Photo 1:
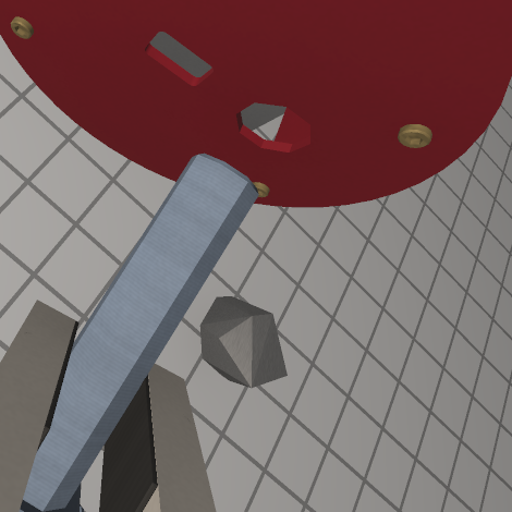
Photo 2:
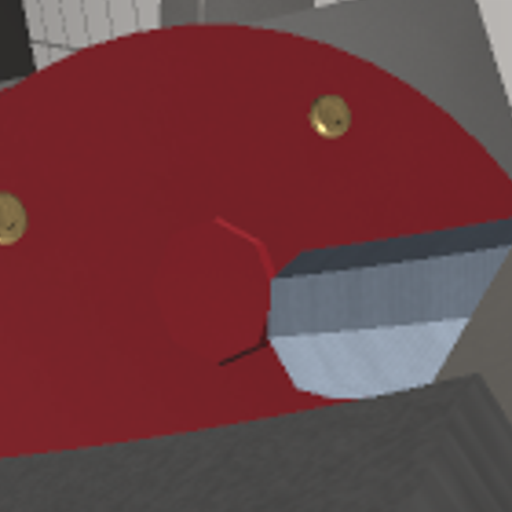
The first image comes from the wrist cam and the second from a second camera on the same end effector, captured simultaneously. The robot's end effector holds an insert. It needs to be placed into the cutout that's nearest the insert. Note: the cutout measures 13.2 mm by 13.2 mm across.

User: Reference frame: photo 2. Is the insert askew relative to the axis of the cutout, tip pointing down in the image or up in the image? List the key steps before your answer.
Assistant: Tip at (311, 326)
10 mm back along its center line: (397, 317)
If it were straight, that would be at (369, 330)
The difference has a component of 13.2 px up in the image
At about 11.74 px/mm, that's 13.2 / 11.74 = 1.1 mm
Its tail end leans asin(1.1 / 10) = 6° that way, so its tip points down in the image
Final answer: Down
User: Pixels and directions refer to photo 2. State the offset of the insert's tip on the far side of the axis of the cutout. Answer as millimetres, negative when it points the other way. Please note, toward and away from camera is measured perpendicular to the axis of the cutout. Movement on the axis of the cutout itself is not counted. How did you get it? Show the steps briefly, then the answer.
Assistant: Photo 2: tip at (311, 326), cutout at (219, 291)
Photo 1: tip at (227, 171), cutout at (272, 128)
Let g be the gap along the axis, d the offset away from photo 2's camera, and s the offset downward in photo 2
s ≈ 2.7 mm
In photo 2 it looks 8.3 mm out along the axis: 0.41 g + 0.91 d - 0.03 s = 8.3
In photo 1 it looks 9.4 mm out along the axis: 0.81 g + 0.36 d - 0.47 s = 9.4
Solving: g = 11.4 mm, d = 4.1 mm
Final answer: 4.1
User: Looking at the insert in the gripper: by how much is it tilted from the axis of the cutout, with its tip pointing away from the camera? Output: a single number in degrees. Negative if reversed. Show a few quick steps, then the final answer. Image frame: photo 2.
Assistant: If it were straight, the insert would be seen about 29° from end-on
It's seen about 48° from end-on
Its tail end leans 48 - 29 = 19° away from the camera, so its tip points towards the camera
Final answer: -19
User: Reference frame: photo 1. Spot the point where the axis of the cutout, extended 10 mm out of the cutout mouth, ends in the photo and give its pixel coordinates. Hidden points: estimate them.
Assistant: (256, 173)
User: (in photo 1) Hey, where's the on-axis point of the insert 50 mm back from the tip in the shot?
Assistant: (69, 421)
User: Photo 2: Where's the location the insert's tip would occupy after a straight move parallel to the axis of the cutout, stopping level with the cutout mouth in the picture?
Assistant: (256, 321)
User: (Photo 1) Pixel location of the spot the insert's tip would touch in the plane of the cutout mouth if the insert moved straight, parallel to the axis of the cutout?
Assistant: (247, 121)
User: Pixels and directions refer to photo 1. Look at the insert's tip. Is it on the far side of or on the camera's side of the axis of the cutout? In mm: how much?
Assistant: Far side, 0.5 mm
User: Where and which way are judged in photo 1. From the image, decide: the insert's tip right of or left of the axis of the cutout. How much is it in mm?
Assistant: Left, 4.8 mm
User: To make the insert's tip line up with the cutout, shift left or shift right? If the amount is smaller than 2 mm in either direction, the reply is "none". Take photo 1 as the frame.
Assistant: Right
